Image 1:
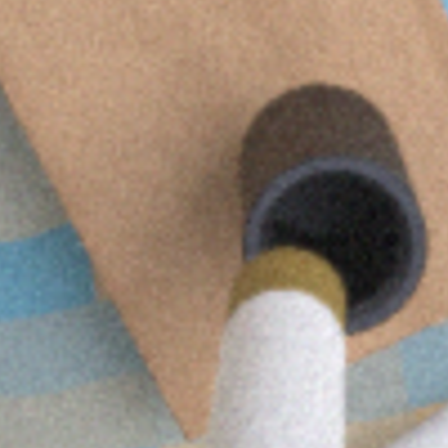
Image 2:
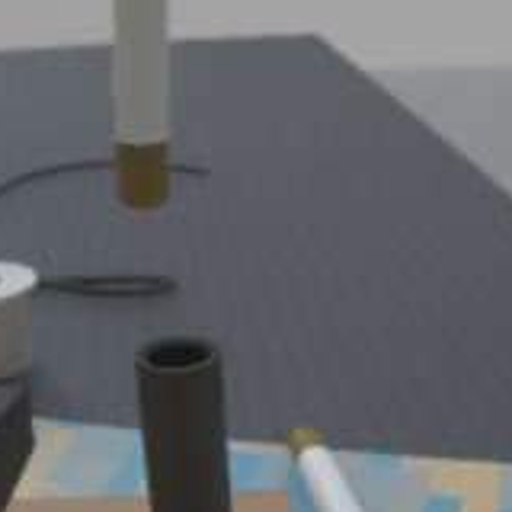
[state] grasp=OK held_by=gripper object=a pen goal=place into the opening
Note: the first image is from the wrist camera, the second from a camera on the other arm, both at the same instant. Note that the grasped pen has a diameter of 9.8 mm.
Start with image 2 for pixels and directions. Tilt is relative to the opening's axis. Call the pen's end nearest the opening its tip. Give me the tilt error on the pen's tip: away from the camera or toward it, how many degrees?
Away from the camera, 5°

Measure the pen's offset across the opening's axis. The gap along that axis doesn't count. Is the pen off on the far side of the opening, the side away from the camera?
No

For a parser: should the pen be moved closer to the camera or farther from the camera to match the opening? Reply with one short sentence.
It should be moved farther from the camera.

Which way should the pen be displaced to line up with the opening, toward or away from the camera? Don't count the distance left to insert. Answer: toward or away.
away

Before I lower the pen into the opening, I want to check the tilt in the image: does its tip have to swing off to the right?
Yes

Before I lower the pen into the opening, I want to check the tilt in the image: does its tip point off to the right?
No

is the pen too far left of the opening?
yes

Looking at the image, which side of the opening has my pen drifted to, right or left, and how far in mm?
Left, 4.6 mm

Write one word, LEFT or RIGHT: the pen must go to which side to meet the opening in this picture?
RIGHT
